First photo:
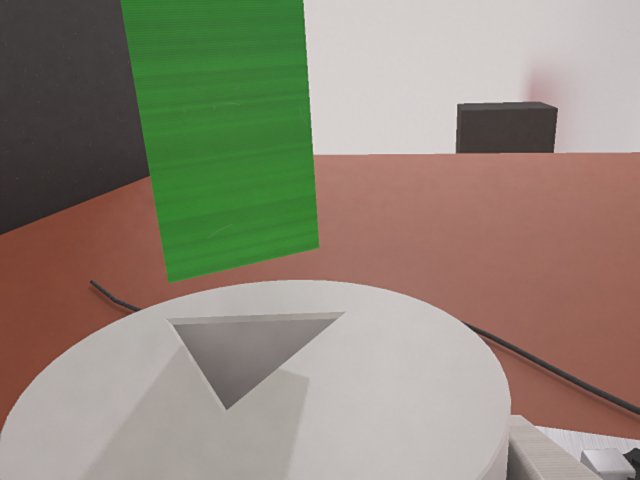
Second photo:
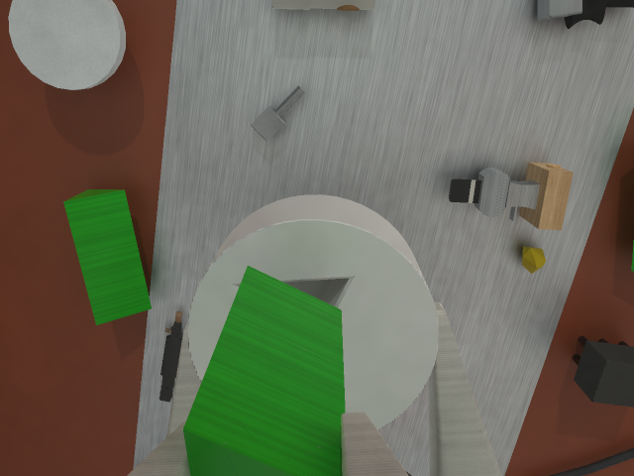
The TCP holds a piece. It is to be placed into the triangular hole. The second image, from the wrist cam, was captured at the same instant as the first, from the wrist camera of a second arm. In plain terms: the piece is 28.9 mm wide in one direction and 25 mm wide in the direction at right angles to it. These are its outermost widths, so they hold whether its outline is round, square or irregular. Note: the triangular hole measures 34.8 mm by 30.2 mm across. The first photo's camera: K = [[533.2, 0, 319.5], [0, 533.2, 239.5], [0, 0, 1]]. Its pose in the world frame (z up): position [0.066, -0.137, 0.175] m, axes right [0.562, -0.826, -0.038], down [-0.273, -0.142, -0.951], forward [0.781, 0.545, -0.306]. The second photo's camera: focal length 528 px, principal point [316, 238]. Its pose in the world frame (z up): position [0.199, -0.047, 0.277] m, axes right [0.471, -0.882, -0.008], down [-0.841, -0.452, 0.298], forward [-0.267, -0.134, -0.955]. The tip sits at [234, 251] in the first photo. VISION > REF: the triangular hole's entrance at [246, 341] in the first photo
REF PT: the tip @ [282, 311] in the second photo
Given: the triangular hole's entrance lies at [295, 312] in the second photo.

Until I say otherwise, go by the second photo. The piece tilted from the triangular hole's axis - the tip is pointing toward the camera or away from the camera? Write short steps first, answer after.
If it were straight, the piece would be seen about 26° from end-on
It's seen about 28° from end-on
Its tail end leans 28 - 26 = 2° away from the camera, so its tip points toward the camera
=> toward

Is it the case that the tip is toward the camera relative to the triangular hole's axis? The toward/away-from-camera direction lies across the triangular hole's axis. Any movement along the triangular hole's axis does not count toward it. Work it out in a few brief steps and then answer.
The second photo: tip at [282, 311], triangular hole at [295, 312]
The first photo: tip at [234, 251], triangular hole at [246, 341]
Let g be the gap along the axis, d the offset away from the second photo's camera, and s the offset to the right in the second photo
s ≈ -4.0 mm
In the second photo it looks 0.3 mm out along the axis: 0.44 g + 0.9 d + 0.02 s = 0.3
In the first photo it looks 17.4 mm out along the axis: 0.88 g - 0.42 d - 0.21 s = 17.4
Solving: g = 15.4 mm, d = -7.1 mm
=> yes

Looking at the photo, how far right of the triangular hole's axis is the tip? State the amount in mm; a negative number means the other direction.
-4.0

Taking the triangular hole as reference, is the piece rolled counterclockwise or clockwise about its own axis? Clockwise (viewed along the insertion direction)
clockwise
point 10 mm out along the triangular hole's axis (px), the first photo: [241, 292]
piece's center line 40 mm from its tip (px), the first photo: [207, 31]
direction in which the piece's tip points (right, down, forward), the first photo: [0.06, 0.94, 0.34]
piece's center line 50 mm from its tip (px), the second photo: [258, 432]
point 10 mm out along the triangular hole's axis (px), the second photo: [293, 327]
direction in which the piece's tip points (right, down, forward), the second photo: [0.03, -0.33, 0.94]
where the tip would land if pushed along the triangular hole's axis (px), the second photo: [286, 290]
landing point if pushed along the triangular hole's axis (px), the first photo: [241, 322]

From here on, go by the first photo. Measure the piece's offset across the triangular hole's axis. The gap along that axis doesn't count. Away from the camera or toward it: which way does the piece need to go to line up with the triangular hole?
toward

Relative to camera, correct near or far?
Near
